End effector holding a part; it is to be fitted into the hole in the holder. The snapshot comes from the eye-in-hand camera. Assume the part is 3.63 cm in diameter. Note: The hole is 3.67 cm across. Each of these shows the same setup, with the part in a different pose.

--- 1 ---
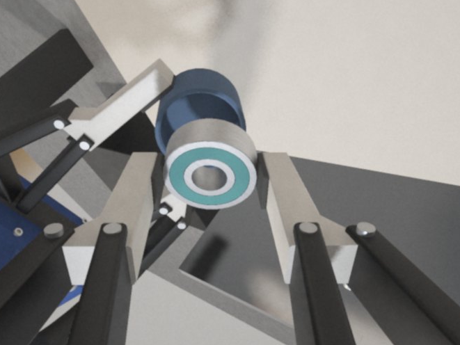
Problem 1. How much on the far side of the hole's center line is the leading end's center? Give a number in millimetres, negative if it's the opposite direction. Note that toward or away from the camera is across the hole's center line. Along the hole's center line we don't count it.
-0.7
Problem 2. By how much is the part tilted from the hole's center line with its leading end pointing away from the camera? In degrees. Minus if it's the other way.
-11
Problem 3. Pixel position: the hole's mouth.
(200, 132)
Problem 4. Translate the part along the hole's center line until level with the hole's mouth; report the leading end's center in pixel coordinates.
(209, 130)
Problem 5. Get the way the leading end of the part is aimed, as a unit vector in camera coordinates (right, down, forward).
[0.06, -0.73, 0.69]

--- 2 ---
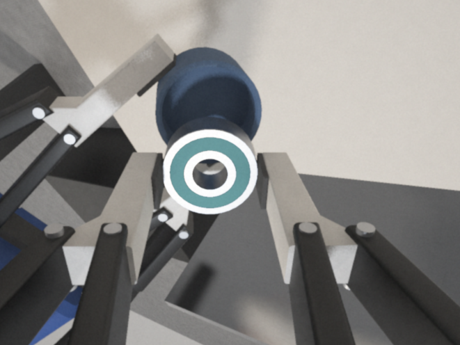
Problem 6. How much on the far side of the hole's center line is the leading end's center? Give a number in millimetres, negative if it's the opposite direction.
17.2
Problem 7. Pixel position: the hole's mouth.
(209, 115)
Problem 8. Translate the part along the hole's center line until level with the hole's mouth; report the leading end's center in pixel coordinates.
(209, 157)
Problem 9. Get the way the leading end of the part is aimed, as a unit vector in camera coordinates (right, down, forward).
[-0.01, -0.52, 0.86]

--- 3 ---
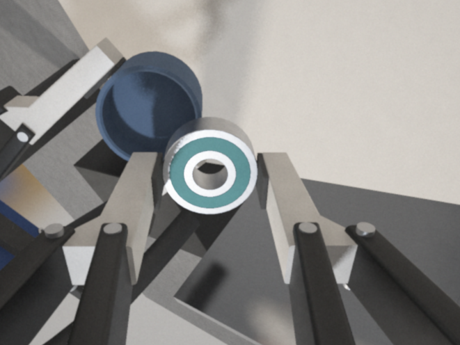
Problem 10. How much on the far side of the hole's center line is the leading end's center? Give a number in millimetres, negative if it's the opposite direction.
10.8
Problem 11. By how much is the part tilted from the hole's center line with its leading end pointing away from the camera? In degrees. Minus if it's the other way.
0
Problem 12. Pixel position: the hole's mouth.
(149, 119)
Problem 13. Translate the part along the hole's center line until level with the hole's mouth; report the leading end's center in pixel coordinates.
(209, 155)
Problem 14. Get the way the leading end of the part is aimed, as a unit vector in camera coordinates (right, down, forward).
[-0.01, -0.52, 0.86]

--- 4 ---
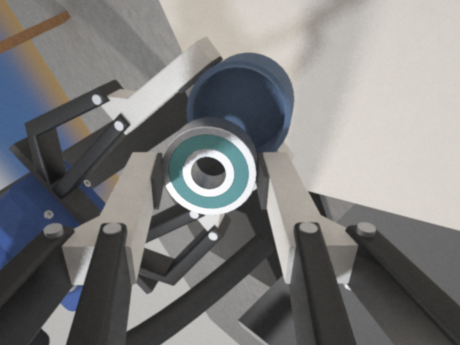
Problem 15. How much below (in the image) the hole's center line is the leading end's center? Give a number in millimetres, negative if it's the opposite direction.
17.8
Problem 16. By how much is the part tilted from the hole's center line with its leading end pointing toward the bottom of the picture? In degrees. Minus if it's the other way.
0
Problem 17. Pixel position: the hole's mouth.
(237, 116)
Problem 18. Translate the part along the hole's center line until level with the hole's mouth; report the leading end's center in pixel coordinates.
(215, 156)
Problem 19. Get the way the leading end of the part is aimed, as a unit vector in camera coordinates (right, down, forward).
[0.13, -0.45, 0.88]

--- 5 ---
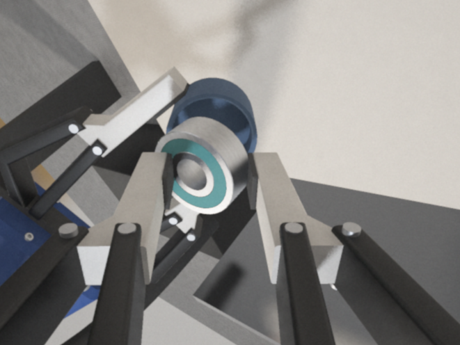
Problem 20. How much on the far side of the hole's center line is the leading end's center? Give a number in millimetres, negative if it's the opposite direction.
-0.2
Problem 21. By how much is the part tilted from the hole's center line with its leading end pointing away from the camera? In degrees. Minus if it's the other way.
-10
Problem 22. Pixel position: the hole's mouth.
(211, 138)
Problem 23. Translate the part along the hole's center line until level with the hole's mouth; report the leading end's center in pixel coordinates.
(211, 138)
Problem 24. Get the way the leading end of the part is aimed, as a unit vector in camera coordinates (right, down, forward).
[0.53, -0.53, 0.67]

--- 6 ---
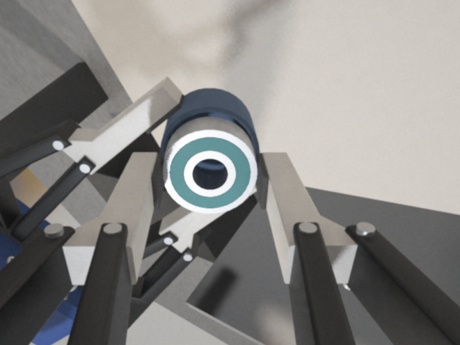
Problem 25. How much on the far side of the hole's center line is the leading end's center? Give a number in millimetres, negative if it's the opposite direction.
0.0
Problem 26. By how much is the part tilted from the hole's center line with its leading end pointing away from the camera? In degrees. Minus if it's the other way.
0
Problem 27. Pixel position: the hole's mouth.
(209, 155)
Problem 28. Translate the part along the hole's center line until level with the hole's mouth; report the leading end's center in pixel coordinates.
(209, 155)
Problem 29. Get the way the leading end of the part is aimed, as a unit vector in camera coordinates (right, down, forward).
[-0.01, -0.52, 0.86]

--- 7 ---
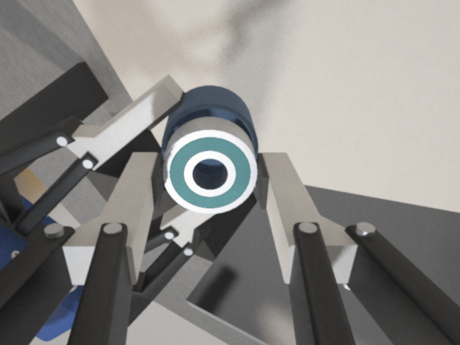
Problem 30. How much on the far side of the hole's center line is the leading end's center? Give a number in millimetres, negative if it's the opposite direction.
-0.1
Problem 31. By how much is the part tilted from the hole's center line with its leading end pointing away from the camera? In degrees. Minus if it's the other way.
0
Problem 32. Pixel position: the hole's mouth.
(210, 150)
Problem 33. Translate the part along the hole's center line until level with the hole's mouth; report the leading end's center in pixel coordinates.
(209, 150)
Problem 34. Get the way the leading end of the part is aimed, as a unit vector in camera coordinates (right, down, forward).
[-0.01, -0.52, 0.86]

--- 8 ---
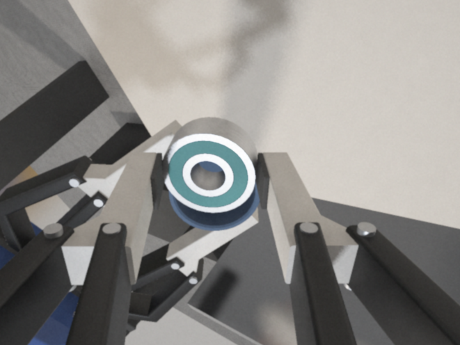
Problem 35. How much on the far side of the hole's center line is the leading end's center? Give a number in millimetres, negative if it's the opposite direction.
-21.5
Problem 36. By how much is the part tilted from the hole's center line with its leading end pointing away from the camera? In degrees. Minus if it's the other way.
-5
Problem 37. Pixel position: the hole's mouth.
(215, 194)
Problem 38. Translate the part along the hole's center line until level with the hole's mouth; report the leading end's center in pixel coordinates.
(213, 151)
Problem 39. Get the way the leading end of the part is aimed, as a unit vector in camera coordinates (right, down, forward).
[0.16, -0.60, 0.79]
